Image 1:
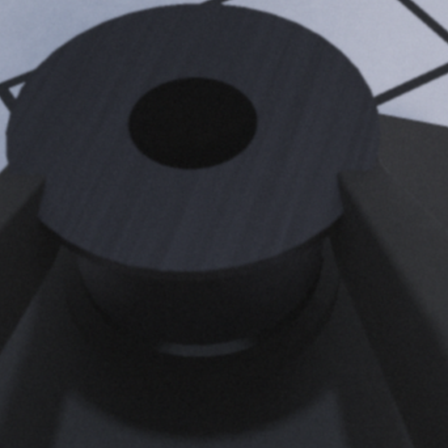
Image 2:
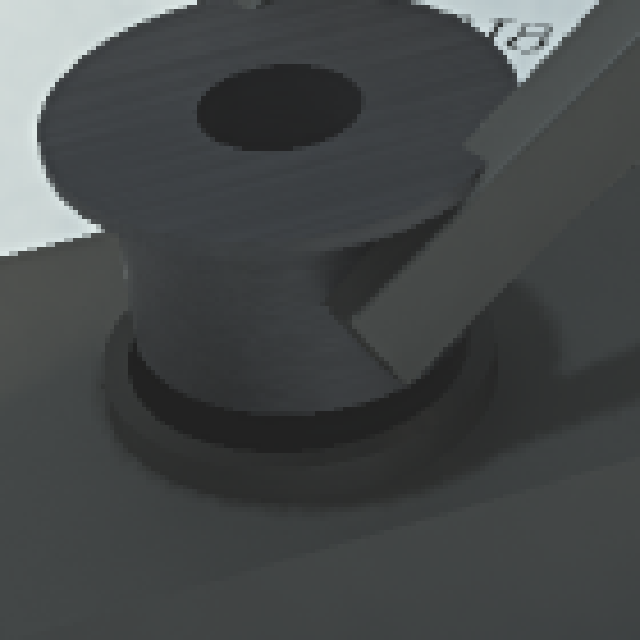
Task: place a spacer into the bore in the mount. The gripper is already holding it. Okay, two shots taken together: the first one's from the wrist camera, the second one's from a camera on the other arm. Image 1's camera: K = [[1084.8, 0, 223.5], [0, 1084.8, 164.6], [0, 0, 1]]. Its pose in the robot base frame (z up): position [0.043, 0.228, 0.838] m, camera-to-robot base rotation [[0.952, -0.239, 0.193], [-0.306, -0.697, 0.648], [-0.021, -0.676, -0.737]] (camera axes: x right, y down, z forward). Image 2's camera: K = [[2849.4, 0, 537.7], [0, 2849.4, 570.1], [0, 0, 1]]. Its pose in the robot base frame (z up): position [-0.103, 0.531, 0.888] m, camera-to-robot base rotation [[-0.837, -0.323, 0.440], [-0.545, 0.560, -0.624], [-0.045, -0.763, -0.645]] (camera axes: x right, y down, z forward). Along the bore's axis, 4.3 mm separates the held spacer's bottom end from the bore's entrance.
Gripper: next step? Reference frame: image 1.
Move the spacer 1 mm away from the viewer. Then push it straight in.
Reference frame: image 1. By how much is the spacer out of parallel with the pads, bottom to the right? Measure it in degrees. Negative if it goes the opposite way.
0
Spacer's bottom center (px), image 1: [199, 241]
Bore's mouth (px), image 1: [201, 252]
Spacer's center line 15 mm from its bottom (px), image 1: [196, 177]
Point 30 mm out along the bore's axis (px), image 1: [193, 119]
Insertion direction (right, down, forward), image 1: [0.02, 0.68, 0.74]
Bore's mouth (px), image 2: [298, 347]
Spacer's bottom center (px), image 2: [303, 312]
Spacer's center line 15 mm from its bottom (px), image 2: [290, 198]
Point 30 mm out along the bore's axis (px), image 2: [270, 117]
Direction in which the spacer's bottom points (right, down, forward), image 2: [0.04, 0.76, 0.64]
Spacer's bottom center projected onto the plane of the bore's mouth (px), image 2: [307, 343]
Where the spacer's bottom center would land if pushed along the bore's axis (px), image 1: [200, 258]
